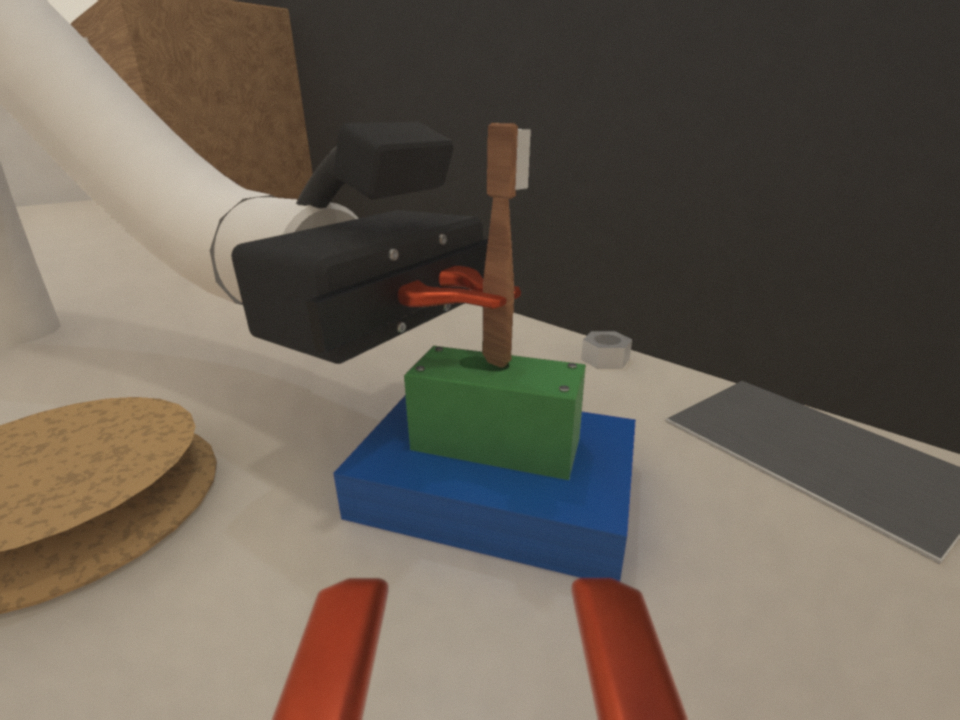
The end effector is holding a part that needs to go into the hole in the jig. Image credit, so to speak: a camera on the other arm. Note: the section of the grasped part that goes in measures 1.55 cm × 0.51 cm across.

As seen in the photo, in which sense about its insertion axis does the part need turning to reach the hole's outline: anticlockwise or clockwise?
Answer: anticlockwise
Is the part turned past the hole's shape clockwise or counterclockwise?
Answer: clockwise
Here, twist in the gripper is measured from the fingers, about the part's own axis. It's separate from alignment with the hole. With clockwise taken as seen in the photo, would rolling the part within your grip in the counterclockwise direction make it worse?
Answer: No
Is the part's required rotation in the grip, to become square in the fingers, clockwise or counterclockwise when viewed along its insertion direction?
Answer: Counterclockwise
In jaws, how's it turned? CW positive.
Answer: +7.7°
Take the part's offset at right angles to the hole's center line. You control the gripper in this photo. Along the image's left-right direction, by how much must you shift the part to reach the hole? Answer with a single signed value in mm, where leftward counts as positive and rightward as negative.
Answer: +5.5 mm
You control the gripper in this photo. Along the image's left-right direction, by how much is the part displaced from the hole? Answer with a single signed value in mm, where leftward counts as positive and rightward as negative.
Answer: -5.5 mm
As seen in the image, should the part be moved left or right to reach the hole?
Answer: Left
